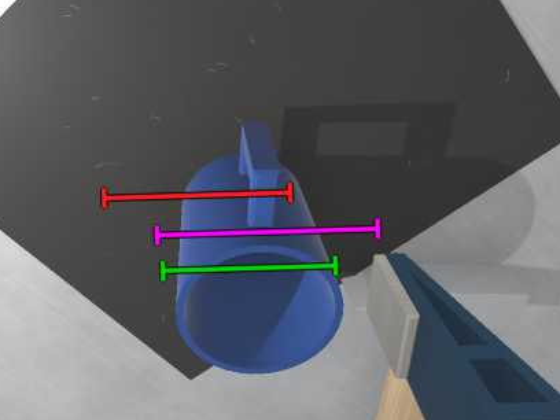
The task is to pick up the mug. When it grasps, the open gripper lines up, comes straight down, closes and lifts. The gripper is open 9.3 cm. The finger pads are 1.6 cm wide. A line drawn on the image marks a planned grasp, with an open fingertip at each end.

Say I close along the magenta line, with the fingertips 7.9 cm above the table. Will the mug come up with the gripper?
No.
